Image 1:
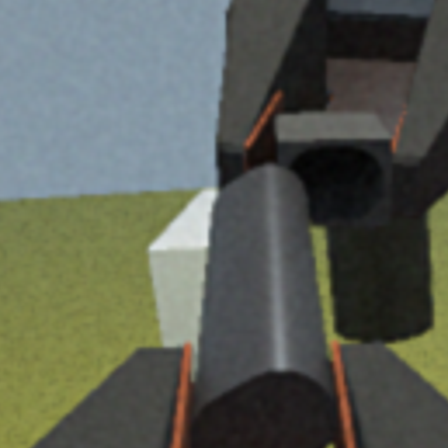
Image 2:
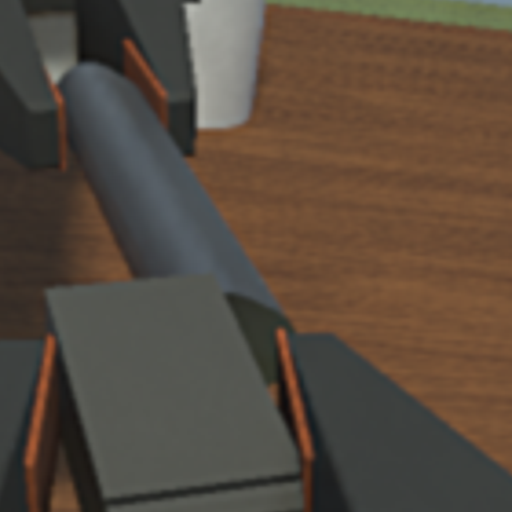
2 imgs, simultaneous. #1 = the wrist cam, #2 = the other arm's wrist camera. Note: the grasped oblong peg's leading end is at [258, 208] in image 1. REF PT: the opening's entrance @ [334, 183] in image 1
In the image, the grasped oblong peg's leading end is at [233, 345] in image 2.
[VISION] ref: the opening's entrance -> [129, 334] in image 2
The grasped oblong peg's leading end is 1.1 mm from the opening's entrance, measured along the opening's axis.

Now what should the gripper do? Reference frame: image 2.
Swing the grasped oblong peg's tail end 2.5 deg to the right and 5.4 deg nearer to the camera, pivoting on its tip. Roll it 30.7 deg clockwise, as seen from its tail end. Shift the grasped oblong peg 13.2 mm to the left and 9.7 mm nearer to the camera. Then slide it straight in.
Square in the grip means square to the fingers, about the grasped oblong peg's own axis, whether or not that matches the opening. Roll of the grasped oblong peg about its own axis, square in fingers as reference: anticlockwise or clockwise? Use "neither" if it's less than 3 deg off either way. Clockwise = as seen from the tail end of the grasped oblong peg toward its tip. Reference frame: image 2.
anticlockwise
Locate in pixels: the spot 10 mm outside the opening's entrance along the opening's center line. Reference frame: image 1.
[337, 192]
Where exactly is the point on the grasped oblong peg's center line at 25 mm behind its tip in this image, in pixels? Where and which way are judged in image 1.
[259, 246]
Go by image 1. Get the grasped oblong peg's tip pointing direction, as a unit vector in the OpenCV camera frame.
[-0.03, -0.46, 0.89]
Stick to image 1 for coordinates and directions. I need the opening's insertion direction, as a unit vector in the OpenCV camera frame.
[-0.02, -0.37, 0.93]
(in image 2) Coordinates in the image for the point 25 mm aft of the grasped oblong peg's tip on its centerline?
[191, 269]
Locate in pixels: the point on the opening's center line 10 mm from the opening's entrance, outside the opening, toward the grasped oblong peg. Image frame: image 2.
[116, 295]
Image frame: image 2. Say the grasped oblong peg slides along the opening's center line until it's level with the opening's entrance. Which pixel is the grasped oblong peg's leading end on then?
[235, 349]
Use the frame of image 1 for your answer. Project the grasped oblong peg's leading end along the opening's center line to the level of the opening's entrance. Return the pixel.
[258, 207]
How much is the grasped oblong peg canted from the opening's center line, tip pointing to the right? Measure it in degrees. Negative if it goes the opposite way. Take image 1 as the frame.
-0.6
